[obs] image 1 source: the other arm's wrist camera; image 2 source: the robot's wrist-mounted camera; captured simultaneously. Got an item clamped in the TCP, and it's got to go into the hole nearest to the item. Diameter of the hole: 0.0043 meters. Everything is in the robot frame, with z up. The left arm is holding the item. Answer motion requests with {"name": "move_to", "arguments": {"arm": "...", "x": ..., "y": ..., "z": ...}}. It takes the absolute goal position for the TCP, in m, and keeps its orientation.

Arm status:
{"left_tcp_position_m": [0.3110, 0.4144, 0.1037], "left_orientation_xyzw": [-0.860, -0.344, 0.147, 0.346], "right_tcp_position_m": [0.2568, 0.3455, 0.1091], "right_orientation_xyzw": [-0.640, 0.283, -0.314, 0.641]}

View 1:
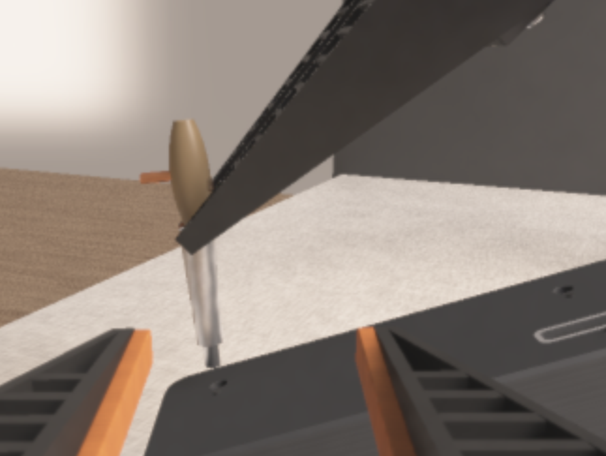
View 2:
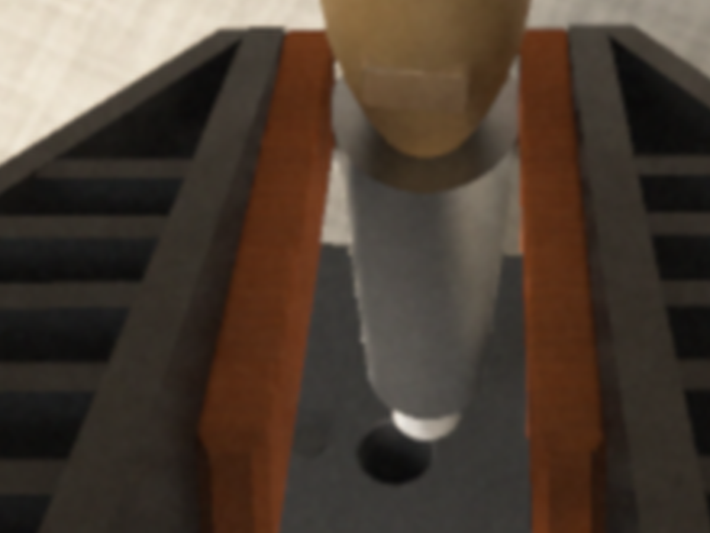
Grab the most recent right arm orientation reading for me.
[-0.640, 0.283, -0.314, 0.641]
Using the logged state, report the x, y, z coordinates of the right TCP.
[0.2568, 0.3455, 0.1091]
